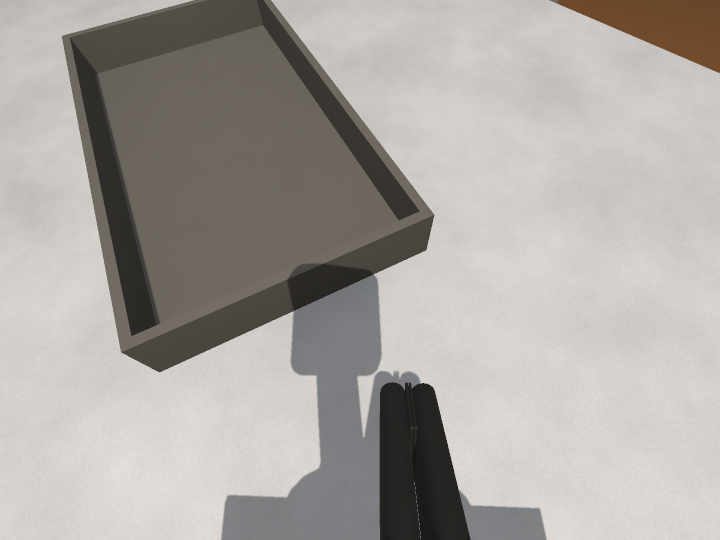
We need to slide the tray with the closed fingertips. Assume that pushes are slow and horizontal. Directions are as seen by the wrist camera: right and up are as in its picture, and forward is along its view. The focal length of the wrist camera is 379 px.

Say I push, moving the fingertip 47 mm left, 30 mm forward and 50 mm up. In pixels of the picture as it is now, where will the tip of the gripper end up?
(277, 253)

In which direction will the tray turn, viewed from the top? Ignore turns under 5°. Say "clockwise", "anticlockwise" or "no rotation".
no rotation

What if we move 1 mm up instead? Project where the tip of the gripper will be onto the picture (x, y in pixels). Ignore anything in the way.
(406, 406)
